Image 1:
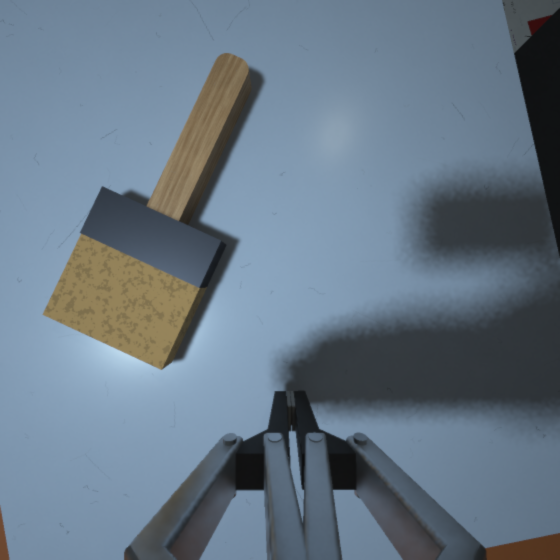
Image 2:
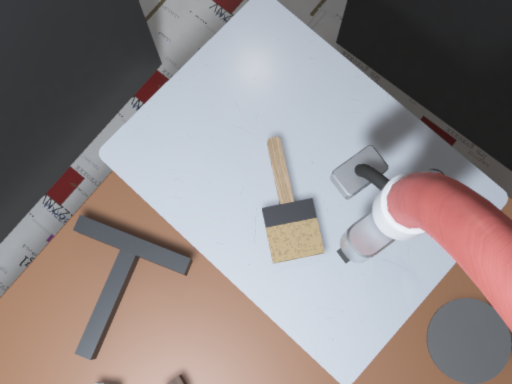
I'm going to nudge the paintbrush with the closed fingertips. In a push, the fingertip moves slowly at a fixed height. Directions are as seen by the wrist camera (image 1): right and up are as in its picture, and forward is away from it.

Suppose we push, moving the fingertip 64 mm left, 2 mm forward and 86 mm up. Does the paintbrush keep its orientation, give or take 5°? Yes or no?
Yes
